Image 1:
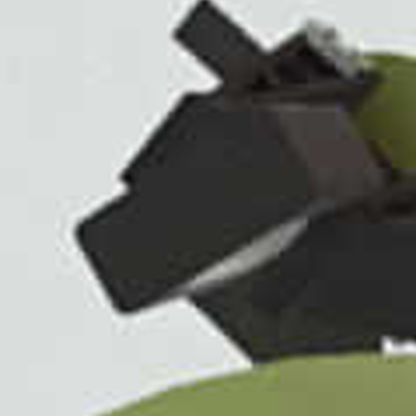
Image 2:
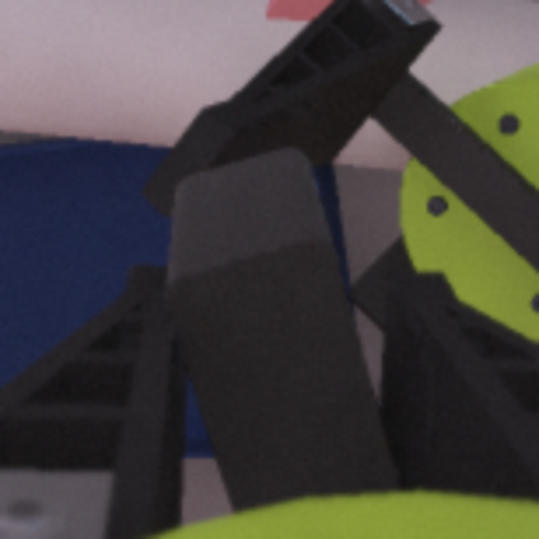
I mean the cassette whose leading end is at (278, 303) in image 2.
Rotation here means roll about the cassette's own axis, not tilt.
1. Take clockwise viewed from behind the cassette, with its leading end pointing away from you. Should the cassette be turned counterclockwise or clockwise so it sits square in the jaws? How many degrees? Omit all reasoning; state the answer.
clockwise, 18°
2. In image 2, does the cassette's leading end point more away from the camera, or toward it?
away
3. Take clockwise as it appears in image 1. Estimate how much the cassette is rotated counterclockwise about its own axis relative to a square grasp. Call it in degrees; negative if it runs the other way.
-18
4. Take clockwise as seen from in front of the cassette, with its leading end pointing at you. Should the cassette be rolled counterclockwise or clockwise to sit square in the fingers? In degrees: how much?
counterclockwise, 18°
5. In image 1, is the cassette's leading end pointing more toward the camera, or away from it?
toward
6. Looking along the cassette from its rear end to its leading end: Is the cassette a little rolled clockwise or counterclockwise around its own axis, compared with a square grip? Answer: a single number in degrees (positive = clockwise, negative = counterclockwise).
-18
